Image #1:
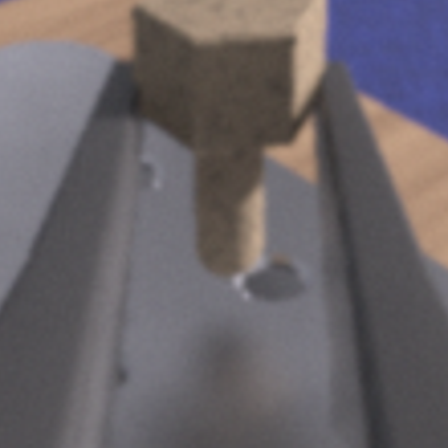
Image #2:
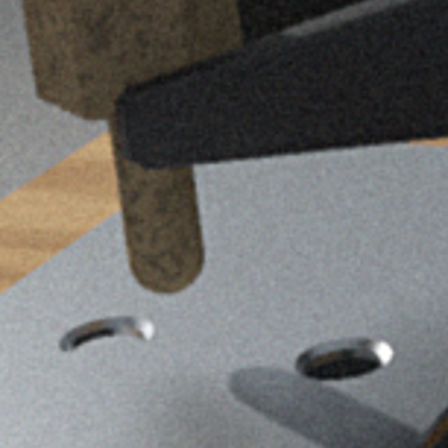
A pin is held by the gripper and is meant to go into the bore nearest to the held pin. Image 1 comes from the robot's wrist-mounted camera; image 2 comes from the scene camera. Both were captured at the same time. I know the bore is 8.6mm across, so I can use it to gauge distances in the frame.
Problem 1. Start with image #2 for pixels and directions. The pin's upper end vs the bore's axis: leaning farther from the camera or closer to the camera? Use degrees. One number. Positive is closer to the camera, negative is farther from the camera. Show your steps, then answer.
If it were straight, the pin would be seen about 67° from end-on
It's seen about 67° from end-on
Its upper end leans 67 - 67 = 0°
=> 0

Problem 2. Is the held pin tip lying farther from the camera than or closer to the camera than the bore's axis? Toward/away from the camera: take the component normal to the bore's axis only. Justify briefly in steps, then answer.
Image #2: leading end at (171, 290), bore at (106, 336)
Image #1: leading end at (228, 270), bore at (273, 276)
Let g be the gap along the axis, d the offset away from image #2's camera, and s the offset to the right in image #2
s ≈ 7.6 mm
In image #2 it looks 3.7 mm out along the axis: 0.92 g + 0.4 d - 0.01 s = 3.7
In image #1 it looks -5.6 mm across the axis (right is positive): 0.97 d - 0.23 s = -5.6
Solving: g = 5.8 mm, d = -4.0 mm
=> closer
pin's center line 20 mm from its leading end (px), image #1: (229, 135)
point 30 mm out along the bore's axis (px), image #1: (279, 78)
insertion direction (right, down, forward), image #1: [0.01, 0.92, 0.40]
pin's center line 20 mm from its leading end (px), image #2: (146, 118)
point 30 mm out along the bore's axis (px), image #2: (67, 80)
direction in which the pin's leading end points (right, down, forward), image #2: [0.07, 0.95, 0.29]
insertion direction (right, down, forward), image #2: [0.07, 0.96, 0.28]
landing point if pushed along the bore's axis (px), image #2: (178, 338)
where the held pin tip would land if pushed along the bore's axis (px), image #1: (227, 306)

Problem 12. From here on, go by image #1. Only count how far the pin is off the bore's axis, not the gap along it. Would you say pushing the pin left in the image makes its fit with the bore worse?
Yes

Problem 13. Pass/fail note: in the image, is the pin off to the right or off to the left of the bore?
Off to the left
